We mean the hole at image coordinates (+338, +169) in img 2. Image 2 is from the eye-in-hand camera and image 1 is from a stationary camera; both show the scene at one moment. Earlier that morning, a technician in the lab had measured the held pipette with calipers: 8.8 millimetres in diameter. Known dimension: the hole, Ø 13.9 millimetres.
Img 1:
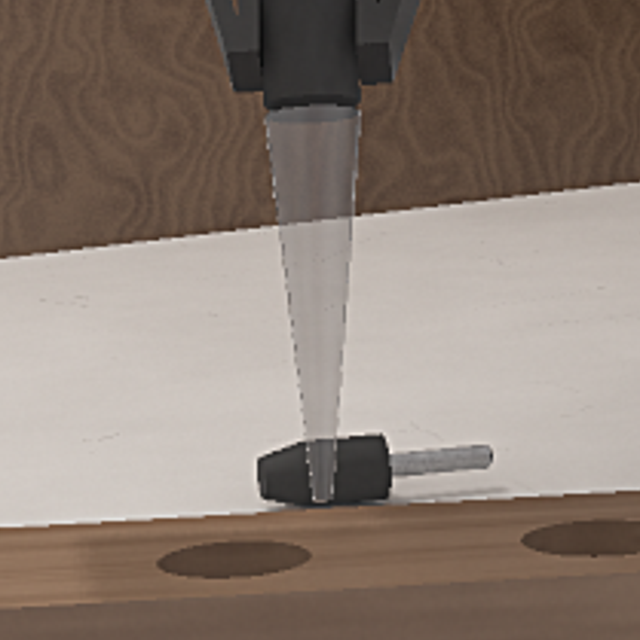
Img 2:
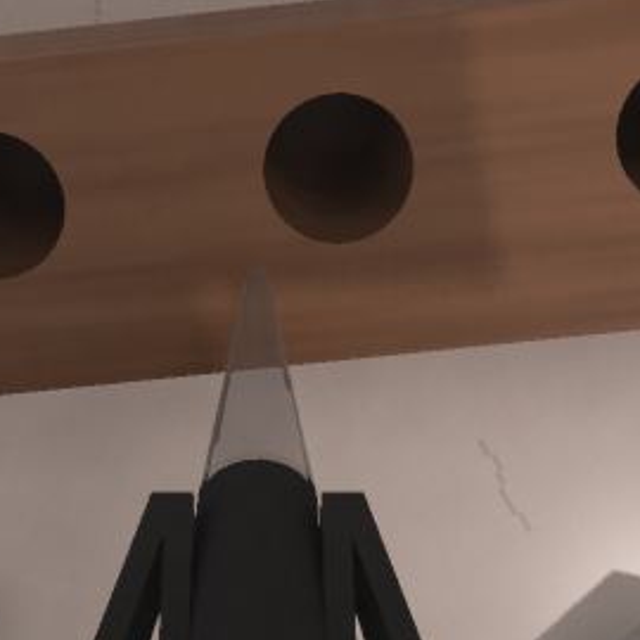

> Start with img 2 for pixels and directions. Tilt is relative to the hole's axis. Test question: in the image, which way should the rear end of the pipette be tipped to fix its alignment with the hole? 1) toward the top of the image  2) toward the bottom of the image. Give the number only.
1

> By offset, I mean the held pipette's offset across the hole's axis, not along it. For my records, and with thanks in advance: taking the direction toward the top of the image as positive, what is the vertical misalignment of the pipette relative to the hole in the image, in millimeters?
-9 mm

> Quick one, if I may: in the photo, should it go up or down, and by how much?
Up, 9 mm

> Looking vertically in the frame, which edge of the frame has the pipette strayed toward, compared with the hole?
The bottom edge

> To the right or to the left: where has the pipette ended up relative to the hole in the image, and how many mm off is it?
To the left, 8 mm

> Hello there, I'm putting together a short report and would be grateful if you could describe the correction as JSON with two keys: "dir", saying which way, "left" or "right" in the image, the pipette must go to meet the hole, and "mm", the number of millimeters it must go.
{"dir": "right", "mm": 8}

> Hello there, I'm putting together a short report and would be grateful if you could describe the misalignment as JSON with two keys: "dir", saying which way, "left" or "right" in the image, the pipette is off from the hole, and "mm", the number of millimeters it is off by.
{"dir": "left", "mm": 8}
